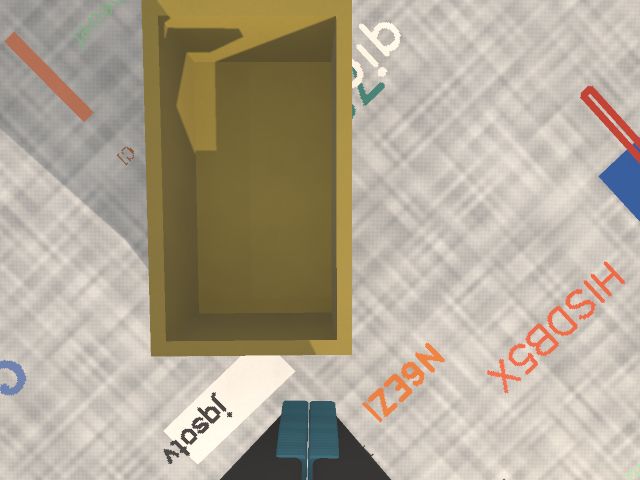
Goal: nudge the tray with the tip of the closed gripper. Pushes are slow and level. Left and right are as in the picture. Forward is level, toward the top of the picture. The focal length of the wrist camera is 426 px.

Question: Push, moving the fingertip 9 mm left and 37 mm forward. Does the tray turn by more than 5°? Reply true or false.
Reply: false

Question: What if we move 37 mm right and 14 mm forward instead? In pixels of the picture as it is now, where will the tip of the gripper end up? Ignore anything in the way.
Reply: [427, 374]

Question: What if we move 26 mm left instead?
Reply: [225, 420]
